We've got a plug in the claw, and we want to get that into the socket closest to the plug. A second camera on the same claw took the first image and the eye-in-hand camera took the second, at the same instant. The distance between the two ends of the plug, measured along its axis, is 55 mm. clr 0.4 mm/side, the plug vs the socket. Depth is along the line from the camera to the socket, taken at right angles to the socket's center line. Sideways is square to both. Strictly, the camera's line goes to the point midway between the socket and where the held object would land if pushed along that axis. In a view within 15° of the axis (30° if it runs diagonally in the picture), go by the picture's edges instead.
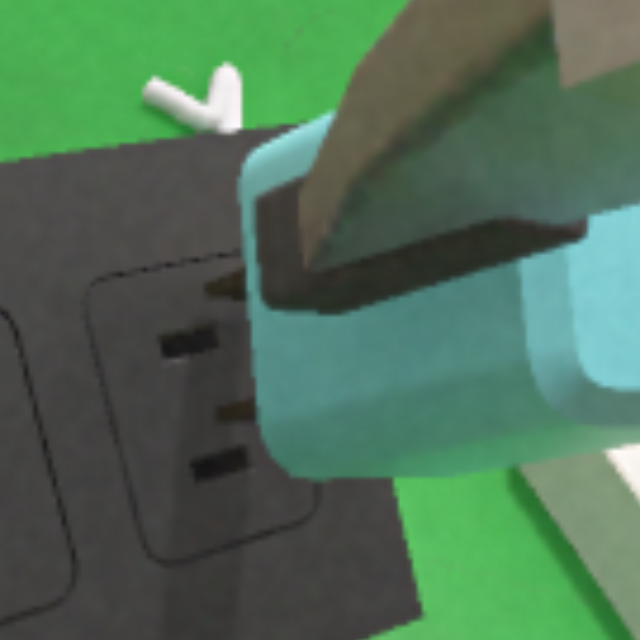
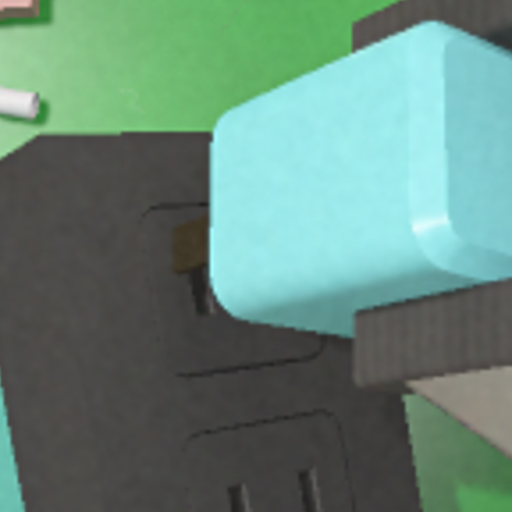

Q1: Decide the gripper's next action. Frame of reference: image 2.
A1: Roll the plug 13° counterclockwise, as seen from its tail end. Move the plug 4 mm down in the image and 3 mm farther from the camera. Then slide it straight in.

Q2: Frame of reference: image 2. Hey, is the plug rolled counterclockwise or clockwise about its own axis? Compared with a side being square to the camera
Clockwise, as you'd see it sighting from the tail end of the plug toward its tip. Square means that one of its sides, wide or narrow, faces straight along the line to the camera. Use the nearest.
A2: clockwise
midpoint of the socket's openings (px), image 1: (207, 404)
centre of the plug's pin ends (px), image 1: (233, 354)
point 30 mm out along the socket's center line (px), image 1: (410, 356)
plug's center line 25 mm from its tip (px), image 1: (395, 302)
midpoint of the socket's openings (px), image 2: (237, 284)
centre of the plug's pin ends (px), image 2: (215, 258)
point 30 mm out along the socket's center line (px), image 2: (391, 238)
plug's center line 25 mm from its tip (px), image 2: (336, 219)
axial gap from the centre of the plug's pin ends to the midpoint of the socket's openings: 1 mm
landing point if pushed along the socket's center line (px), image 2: (209, 261)
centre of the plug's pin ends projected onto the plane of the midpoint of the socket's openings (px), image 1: (225, 356)

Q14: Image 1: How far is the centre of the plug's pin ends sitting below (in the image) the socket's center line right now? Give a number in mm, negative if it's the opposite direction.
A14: -4

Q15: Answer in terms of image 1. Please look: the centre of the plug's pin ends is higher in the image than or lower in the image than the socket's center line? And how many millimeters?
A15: 4 mm higher

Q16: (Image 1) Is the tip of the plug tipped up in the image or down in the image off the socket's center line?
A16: down

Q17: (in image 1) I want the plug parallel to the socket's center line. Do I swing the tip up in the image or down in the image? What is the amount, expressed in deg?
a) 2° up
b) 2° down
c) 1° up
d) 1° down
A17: a
